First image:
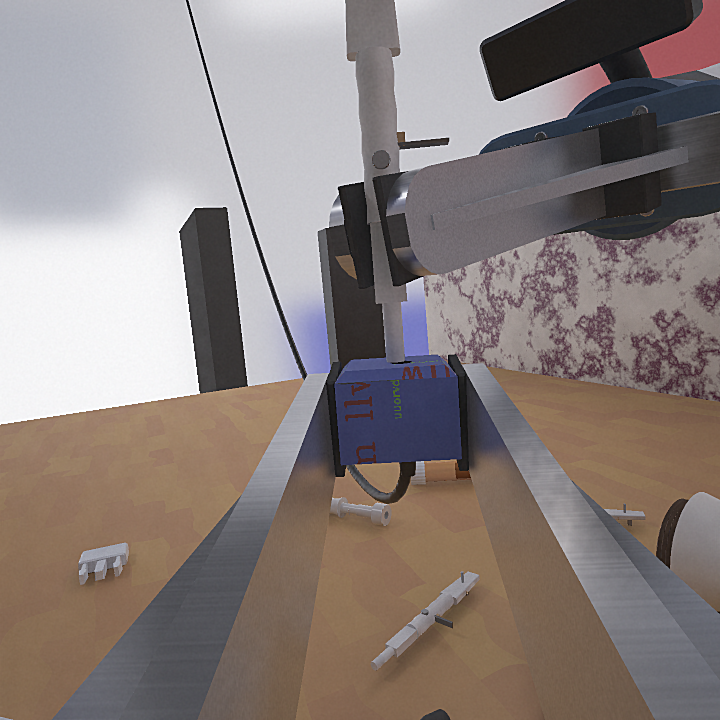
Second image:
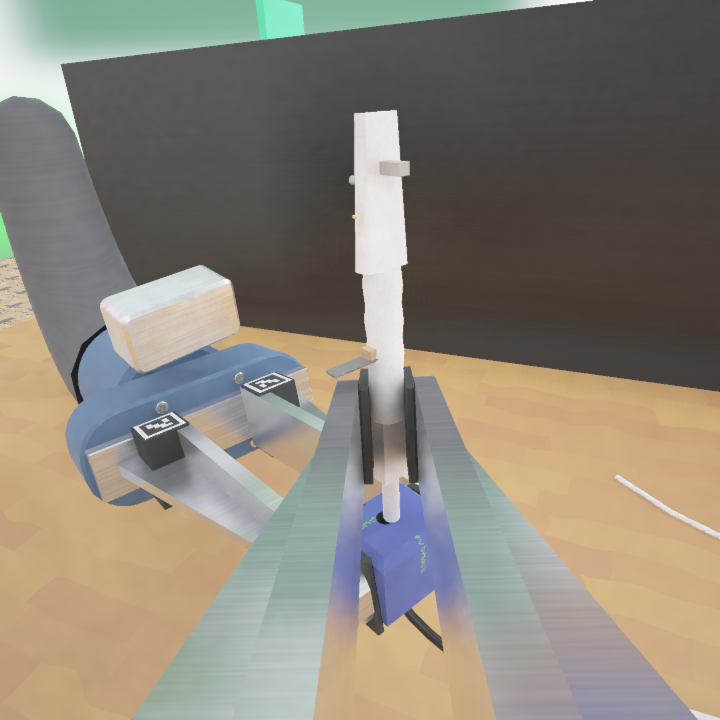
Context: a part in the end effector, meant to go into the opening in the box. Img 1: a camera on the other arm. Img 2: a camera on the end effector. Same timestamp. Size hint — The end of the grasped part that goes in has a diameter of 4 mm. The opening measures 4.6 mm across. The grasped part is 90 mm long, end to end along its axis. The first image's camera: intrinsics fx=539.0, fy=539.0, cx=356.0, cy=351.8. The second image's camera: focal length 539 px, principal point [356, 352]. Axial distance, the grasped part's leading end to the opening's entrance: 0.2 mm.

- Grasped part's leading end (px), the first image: [395, 361]
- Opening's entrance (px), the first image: [401, 362]
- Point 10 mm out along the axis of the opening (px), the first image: [398, 315]
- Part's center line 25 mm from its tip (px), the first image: [387, 242]
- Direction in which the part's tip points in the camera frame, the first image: [0.08, 0.99, 0.11]
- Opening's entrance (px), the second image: [385, 517]
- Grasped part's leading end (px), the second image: [391, 516]
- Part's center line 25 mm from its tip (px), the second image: [388, 430]
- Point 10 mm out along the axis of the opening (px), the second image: [383, 484]
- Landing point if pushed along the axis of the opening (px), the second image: [391, 517]
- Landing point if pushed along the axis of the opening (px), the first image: [395, 362]
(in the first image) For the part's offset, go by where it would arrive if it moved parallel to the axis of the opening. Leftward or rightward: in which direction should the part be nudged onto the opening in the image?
Rightward
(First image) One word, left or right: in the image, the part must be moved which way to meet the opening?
right
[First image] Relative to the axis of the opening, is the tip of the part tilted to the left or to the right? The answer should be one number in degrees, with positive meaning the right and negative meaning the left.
0
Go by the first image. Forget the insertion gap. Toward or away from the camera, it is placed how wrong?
Too far away from the camera
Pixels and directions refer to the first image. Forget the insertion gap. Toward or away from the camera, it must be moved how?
Toward the camera
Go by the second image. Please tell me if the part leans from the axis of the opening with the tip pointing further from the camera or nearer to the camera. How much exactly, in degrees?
0°
